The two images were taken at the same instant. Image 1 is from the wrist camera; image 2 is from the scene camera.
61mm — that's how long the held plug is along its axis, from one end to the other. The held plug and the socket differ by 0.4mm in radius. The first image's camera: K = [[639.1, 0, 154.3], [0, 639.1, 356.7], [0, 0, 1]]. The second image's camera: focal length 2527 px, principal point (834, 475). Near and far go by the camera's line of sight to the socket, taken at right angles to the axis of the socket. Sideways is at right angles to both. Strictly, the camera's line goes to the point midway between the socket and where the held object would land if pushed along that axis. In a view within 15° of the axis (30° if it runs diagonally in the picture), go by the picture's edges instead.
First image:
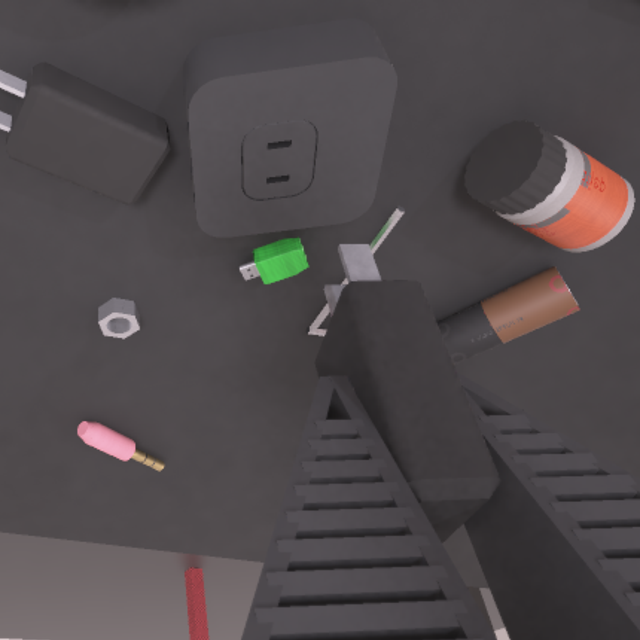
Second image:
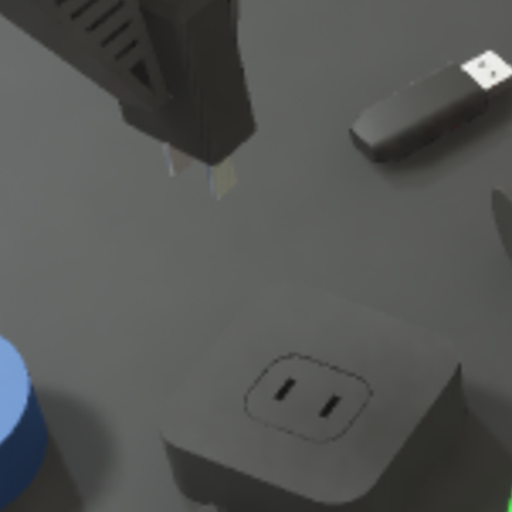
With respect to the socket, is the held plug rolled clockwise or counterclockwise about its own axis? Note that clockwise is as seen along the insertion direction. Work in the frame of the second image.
clockwise

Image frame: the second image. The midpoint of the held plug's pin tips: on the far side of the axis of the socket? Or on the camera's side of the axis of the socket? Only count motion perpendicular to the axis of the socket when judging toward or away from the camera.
far side
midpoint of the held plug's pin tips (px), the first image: (344, 266)
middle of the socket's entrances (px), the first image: (278, 162)
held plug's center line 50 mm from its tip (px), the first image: (409, 468)
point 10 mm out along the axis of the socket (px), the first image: (284, 183)
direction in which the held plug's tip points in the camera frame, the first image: [-0.05, -0.80, 0.60]
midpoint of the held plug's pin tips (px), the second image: (203, 180)
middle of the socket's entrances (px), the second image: (307, 398)
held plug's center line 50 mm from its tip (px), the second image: (162, 12)
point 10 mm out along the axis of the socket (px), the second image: (301, 371)
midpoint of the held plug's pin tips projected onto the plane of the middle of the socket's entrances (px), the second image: (248, 363)
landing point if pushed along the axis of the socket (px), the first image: (293, 105)
